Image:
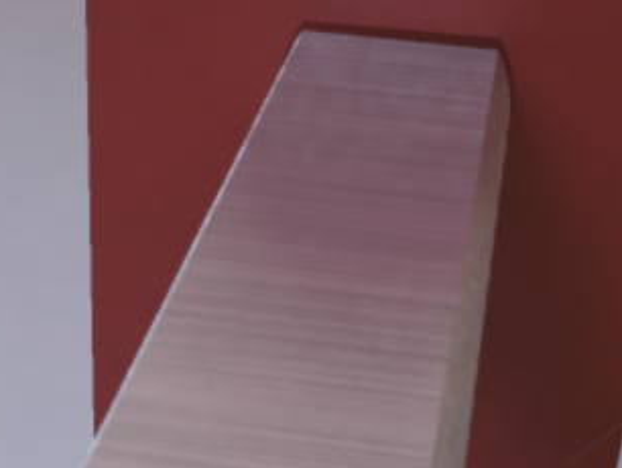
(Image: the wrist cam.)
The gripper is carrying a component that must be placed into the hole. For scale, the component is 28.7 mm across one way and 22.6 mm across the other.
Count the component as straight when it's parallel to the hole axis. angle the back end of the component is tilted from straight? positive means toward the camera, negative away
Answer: -3°
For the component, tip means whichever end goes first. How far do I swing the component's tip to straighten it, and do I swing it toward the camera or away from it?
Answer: 3°, away from the camera
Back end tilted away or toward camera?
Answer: away
